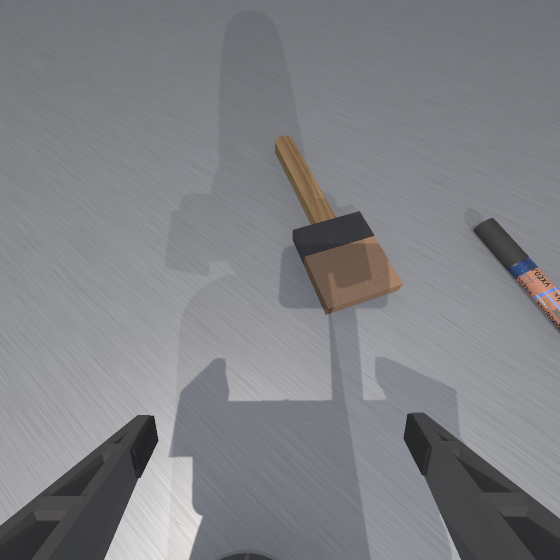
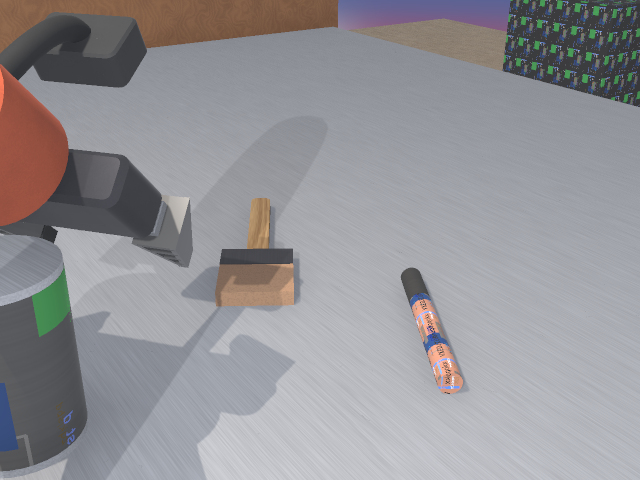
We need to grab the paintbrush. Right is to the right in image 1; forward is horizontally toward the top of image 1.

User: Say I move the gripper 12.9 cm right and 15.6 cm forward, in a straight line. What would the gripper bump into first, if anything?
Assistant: Nothing

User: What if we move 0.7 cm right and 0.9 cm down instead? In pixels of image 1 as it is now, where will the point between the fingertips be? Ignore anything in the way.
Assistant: (299, 426)

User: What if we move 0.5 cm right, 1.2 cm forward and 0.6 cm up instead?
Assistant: (295, 389)

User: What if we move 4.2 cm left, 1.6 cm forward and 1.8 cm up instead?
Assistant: (154, 374)

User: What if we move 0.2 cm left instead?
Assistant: (276, 426)

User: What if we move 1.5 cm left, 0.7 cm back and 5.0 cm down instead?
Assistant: (251, 440)

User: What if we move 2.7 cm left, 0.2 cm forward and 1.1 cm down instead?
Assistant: (213, 419)

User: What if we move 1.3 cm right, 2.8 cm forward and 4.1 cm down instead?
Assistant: (304, 367)
